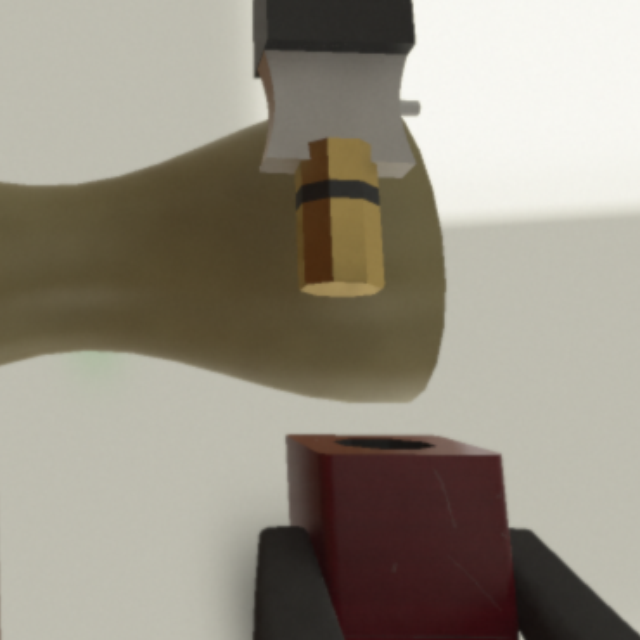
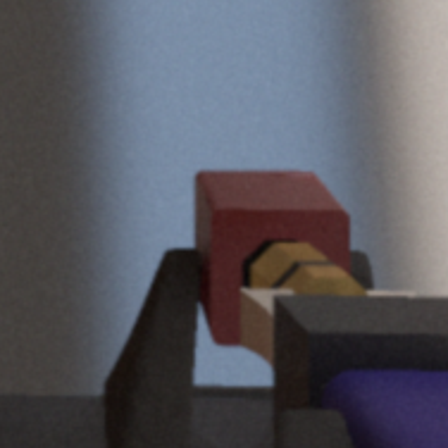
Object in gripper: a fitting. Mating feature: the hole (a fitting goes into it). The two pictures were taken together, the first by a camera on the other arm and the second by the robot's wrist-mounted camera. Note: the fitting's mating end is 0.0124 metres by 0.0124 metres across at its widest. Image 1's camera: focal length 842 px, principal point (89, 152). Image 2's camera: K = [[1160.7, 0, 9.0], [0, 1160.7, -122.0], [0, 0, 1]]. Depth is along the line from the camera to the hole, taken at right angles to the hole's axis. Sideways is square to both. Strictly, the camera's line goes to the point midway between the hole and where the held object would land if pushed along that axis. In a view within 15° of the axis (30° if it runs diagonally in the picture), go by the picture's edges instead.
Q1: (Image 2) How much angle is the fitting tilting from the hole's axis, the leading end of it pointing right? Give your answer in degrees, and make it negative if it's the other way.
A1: -6
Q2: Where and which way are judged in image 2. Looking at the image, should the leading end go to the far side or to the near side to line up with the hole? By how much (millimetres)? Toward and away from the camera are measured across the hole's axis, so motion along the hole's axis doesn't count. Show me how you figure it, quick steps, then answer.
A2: Image 2: leading end at (290, 283), hole at (280, 278)
Image 1: leading end at (340, 289), hole at (383, 443)
Let g be the gap along the axis, d the offset away from image 2's camera, and s the offset to the right in image 2
s ≈ 1.0 mm
In image 2 it looks 1.3 mm out along the axis: 0.38 g + 0.93 d - 0.01 s = 1.3
In image 1 it looks 23.0 mm out along the axis: 0.99 g - 0.07 d + 0.07 s = 23.0
Solving: g = 22.6 mm, d = -7.8 mm
Answer: Far side, 7.8 mm
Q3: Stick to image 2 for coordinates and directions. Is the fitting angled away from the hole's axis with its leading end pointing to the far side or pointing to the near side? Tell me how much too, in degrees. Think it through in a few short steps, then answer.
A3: Leading end at (290, 283)
50 mm back along its center line: (402, 390)
If it were straight, that would be at (380, 446)
The difference has a component of 37.6 px to the near side
At about 8.91 px/mm, that's 37.6 / 8.91 = 4.2 mm
Its back end leans asin(4.2 / 50) = 5° that way, so its leading end points to the far side
Answer: Far side, 5°
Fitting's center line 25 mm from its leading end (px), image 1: (334, 142)
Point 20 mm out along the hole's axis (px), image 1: (374, 303)
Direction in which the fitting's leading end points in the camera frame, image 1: [-0.06, 0.94, -0.34]
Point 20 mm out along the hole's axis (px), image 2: (305, 324)
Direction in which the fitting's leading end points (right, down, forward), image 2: [-0.01, 0.11, 0.99]
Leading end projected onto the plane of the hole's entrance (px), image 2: (264, 235)
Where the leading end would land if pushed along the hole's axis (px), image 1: (349, 437)
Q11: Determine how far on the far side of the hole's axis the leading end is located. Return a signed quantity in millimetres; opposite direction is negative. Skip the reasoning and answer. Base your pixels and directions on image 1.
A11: 6.3
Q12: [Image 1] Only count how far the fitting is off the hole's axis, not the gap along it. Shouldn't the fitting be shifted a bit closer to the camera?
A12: Yes
